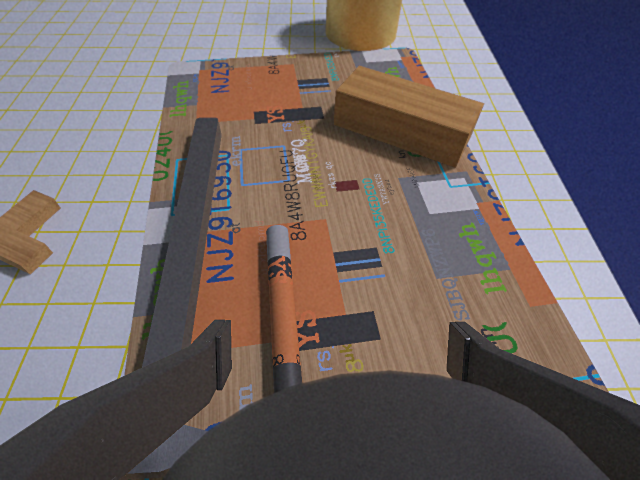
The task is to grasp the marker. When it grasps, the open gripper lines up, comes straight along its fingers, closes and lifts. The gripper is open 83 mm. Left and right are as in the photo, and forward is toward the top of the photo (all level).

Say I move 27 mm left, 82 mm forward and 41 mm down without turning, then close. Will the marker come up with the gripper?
No.

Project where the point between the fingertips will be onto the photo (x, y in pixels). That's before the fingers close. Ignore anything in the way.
[286, 238]

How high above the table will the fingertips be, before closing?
48 mm

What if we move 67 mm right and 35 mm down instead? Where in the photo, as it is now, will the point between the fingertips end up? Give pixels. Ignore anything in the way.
[481, 374]

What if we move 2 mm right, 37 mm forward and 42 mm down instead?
[337, 308]

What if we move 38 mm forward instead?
[337, 261]

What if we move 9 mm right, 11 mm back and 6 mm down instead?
[363, 379]

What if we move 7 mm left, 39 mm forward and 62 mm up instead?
[325, 151]

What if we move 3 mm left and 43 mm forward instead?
[330, 254]

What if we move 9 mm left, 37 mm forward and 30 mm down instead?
[315, 296]

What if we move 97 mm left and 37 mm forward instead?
[114, 263]
